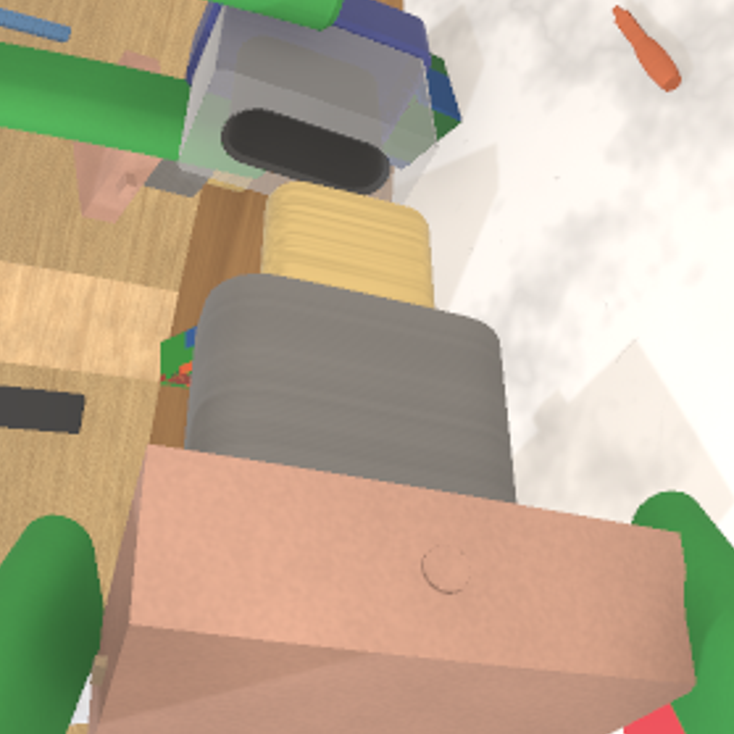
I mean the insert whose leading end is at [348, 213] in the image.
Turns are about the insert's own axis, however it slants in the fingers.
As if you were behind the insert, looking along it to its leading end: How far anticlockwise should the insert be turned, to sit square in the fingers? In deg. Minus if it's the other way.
+20

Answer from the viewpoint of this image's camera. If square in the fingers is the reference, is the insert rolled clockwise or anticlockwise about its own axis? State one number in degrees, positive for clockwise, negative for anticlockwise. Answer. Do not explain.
+20
